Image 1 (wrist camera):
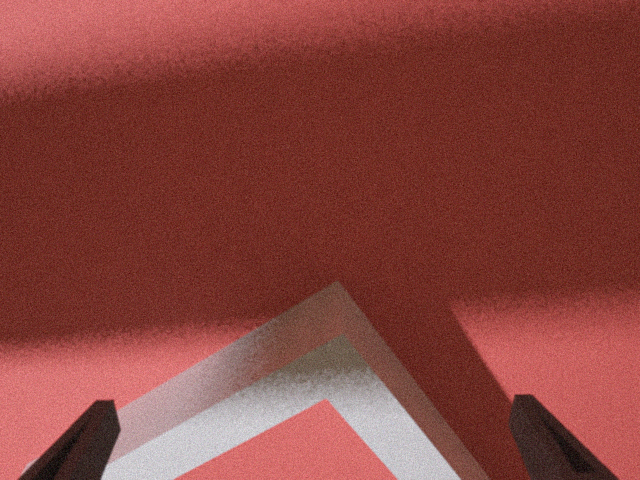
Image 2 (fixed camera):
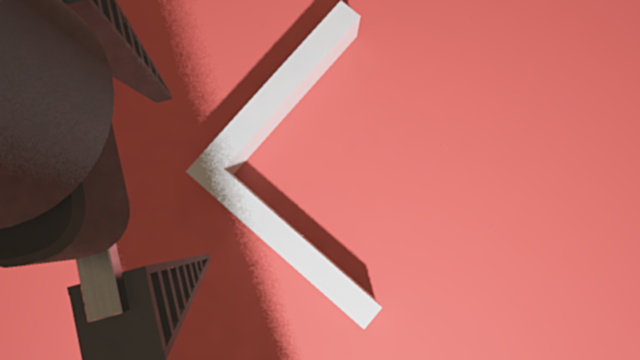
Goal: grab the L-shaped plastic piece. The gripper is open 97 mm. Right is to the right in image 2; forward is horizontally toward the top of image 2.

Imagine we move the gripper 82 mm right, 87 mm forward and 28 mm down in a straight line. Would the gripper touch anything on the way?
No
